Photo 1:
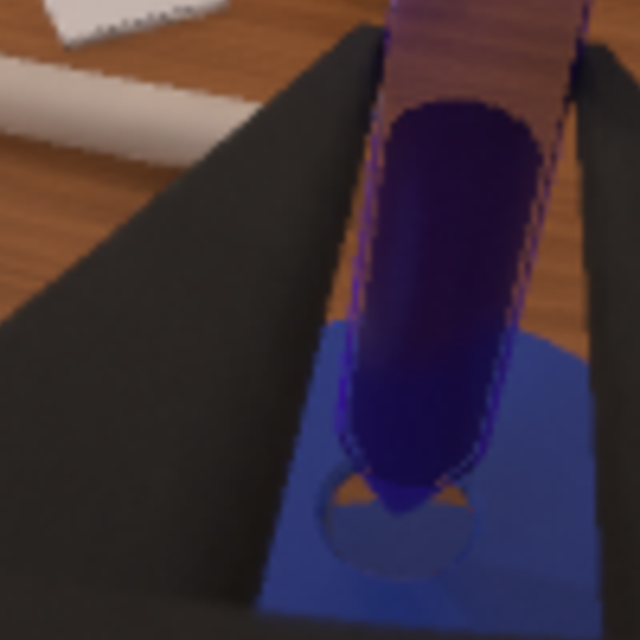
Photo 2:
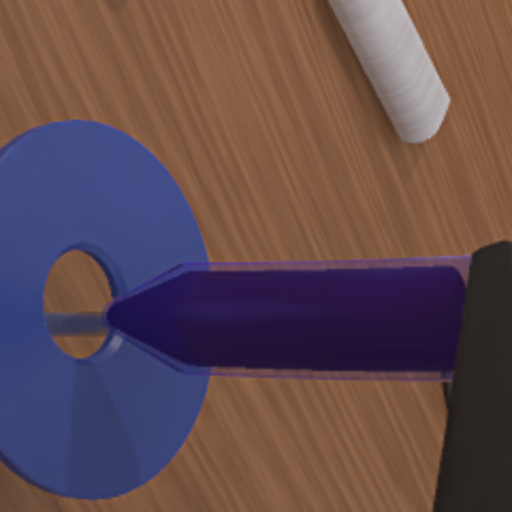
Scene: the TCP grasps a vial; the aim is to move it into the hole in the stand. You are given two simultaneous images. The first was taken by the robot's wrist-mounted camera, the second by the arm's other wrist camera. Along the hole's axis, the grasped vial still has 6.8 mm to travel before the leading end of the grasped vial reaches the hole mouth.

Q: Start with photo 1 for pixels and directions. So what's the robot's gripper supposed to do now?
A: Swing the vial's tail end 4 degrees left, pivoting on its tip. Shift the vial 3.0 mm farther from the camera. Then push it straight in.
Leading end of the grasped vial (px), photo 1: (398, 500)
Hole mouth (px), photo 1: (399, 510)
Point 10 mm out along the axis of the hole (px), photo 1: (403, 464)
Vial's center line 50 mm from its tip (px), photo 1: (454, 203)
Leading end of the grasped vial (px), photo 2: (109, 315)
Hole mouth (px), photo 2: (87, 304)
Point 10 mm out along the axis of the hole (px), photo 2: (134, 303)
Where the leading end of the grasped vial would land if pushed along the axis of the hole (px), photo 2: (78, 316)
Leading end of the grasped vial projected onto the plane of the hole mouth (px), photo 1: (396, 531)
